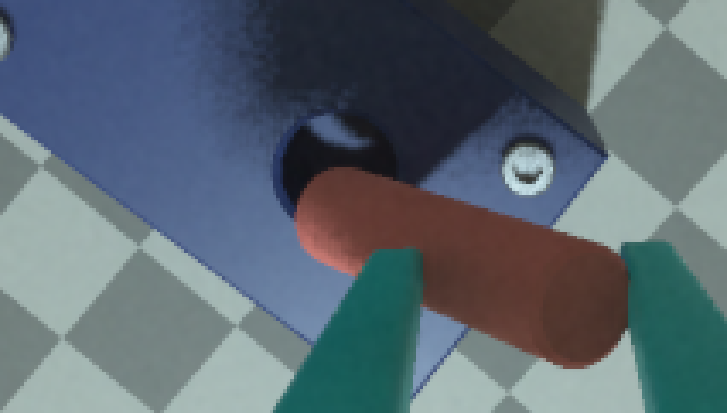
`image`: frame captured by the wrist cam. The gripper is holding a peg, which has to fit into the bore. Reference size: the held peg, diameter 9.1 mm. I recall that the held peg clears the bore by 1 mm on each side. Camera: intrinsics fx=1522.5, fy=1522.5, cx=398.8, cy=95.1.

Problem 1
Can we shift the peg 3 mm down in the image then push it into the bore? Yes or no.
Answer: No. That move goes the wrong way. Swing the peg's rear end 32 degrees left and 2 degrees down in the image, pivoting on its leading end. Move the peg 3 mm up in the image. Then guide it straight in.
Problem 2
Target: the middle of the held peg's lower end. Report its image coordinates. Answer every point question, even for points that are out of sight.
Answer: (337,214)
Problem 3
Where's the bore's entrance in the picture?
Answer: (338,173)
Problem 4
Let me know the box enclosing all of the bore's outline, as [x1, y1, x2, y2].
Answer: [279, 114, 397, 230]
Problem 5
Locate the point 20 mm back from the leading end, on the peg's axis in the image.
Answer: (449,256)
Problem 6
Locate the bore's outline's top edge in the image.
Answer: (338,114)
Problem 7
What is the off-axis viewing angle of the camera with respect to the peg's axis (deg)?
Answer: 29
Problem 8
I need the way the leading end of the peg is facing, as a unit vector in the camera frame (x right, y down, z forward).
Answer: [-0.49, -0.10, 0.87]
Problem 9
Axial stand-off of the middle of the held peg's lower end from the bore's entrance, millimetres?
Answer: Can't tell exactly when looking along the axis: roughly 0 to 10 mm. A side view would help.
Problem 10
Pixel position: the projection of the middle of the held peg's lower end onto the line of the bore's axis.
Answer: (335,180)
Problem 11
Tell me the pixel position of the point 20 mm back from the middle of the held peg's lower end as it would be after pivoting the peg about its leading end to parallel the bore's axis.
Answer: (316,274)
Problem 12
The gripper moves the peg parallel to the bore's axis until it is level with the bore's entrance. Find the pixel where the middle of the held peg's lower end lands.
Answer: (340,206)
